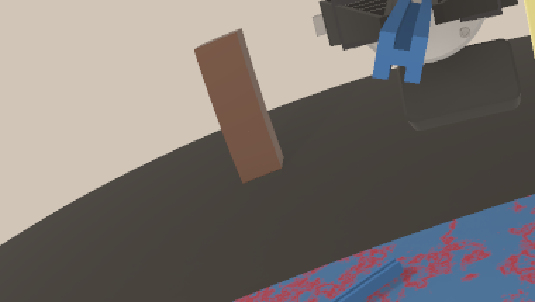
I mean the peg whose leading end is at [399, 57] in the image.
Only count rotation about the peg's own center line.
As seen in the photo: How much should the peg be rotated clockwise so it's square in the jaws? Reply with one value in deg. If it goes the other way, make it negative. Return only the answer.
-22.1

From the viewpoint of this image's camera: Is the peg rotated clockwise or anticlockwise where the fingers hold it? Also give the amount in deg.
Clockwise, 22.1°

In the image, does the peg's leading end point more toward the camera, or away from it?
Toward

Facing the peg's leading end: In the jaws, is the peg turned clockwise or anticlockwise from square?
Clockwise

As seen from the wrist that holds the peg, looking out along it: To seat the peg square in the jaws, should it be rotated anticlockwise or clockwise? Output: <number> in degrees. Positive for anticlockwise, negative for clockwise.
-22.1
